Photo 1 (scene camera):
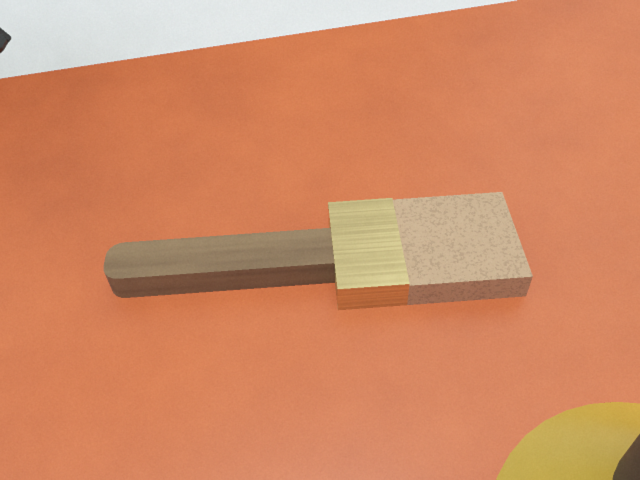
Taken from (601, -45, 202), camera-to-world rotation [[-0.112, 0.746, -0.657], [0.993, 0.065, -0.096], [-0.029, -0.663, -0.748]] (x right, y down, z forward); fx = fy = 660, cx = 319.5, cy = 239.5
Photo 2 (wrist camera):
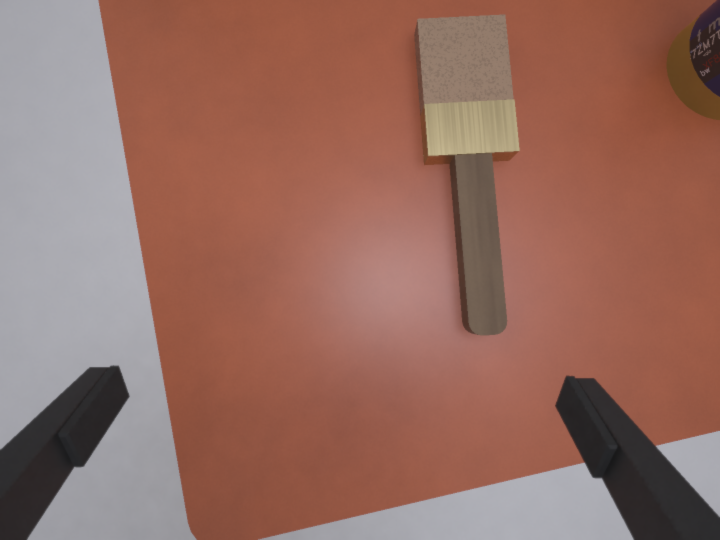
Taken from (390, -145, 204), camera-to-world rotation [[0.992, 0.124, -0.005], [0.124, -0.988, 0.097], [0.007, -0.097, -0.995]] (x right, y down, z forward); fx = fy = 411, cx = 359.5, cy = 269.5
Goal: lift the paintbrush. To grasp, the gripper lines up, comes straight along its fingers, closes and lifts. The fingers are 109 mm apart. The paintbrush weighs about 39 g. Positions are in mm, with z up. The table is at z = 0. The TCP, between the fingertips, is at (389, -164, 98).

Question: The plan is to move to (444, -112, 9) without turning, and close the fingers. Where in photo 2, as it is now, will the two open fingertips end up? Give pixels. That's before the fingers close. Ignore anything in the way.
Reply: (364, 253) and (592, 258)

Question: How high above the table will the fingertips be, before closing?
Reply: 9 mm

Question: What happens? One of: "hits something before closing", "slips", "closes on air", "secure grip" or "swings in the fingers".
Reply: secure grip

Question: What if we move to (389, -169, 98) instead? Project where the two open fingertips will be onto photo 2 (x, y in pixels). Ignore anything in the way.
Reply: (121, 402) and (557, 412)

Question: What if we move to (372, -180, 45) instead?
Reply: (152, 394) and (442, 400)

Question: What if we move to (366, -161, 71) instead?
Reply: (104, 345) and (448, 353)

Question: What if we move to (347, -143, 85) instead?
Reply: (20, 280) and (399, 289)

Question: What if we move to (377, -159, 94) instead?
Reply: (94, 350) and (508, 360)

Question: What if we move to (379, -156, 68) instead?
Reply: (153, 337) and (486, 344)
